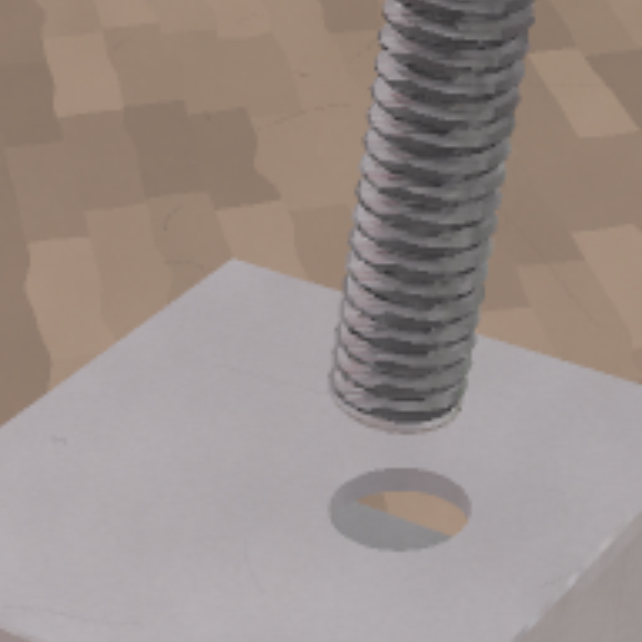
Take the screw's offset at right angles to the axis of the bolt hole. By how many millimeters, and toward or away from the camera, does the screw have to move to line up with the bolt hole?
3 mm away from the camera.

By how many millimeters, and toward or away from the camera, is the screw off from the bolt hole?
3 mm toward the camera.

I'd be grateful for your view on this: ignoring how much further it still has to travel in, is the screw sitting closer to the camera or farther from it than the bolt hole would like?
closer

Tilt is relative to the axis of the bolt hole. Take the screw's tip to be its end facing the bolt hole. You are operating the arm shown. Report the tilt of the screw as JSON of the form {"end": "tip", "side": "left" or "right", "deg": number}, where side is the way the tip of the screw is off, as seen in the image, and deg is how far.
{"end": "tip", "side": "left", "deg": 9}

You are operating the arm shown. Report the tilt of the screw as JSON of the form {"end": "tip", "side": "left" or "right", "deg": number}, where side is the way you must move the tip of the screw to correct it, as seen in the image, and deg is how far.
{"end": "tip", "side": "right", "deg": 9}

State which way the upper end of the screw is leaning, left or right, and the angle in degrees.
Right, 9 degrees
